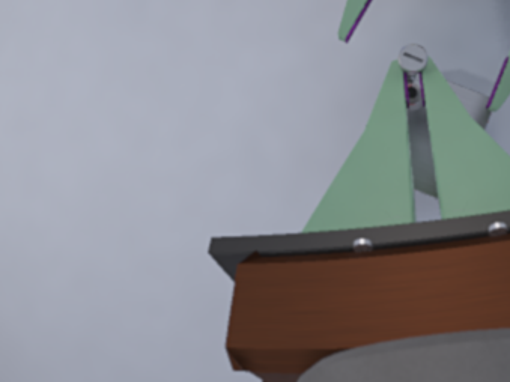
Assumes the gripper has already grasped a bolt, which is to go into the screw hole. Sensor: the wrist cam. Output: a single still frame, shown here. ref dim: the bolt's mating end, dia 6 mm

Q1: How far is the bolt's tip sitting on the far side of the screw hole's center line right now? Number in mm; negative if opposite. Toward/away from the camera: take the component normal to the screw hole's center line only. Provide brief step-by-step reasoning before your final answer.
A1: Tip at (409, 78), screw hole at (410, 91)
Gap along the axis ≈ 13.8 mm
Pushed straight in, it lands at (410, 85)
Its miss has a component of 5.8 px farther from the camera
Scale that way ≈ 1.95 px/mm
Offset = 5.8 / 1.95 = 3.0 mm
Answer: 3.0
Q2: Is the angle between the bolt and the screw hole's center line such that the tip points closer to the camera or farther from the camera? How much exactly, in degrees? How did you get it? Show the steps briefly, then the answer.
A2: If it were straight, the bolt would be seen about 16° from end-on
It's seen about 12° from end-on
Its rear end leans 16 - 12 = 4° closer to the camera, so its tip points farther from the camera
Answer: 4° farther
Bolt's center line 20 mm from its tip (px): (411, 68)
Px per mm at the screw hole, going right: 2.0
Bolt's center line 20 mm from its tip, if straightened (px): (406, 64)
